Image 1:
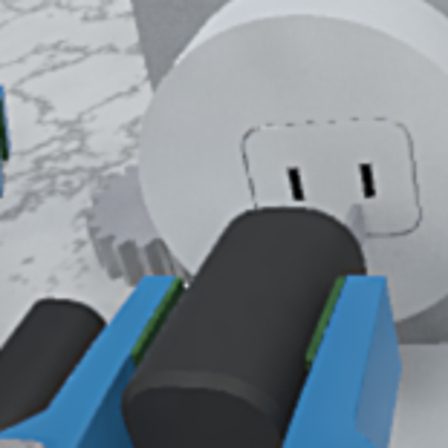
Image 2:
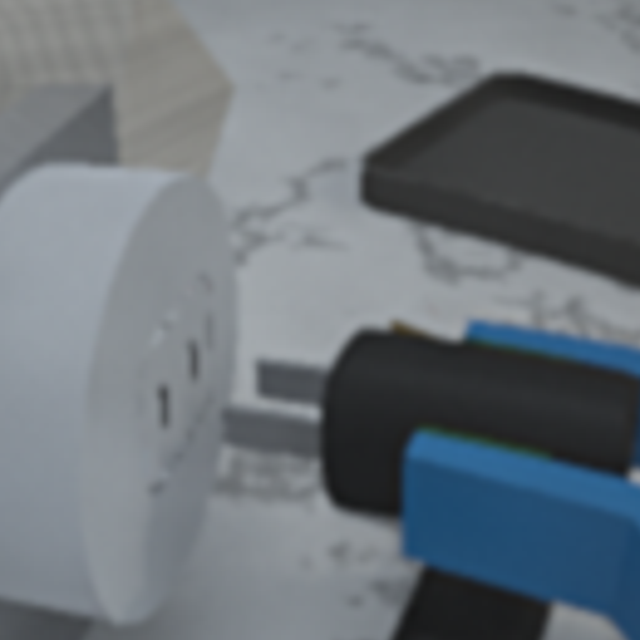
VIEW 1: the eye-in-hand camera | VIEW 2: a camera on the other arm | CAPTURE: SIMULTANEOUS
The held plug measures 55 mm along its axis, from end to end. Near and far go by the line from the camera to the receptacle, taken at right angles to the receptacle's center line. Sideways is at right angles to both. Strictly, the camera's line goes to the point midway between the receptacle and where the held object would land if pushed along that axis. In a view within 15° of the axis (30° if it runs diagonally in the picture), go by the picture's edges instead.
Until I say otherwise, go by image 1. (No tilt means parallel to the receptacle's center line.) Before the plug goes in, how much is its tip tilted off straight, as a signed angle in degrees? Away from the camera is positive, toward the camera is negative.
+2°
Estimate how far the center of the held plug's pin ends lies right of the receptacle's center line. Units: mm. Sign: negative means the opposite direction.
1
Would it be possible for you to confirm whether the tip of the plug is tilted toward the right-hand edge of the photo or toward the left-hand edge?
It is tilted toward the right-hand edge.
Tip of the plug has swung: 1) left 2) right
2
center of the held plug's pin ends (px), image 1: [323, 219]
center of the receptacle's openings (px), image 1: [331, 182]
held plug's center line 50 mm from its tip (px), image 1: [221, 428]
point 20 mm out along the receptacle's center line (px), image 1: [309, 251]
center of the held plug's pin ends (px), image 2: [240, 400]
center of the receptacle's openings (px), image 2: [179, 381]
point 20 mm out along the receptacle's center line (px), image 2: [316, 403]
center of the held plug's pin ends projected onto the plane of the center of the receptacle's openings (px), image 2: [180, 390]
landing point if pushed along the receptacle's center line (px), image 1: [333, 190]
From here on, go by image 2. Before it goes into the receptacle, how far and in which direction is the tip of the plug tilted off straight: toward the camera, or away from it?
6° away from the camera
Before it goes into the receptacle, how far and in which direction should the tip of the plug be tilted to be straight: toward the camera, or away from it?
6° toward the camera
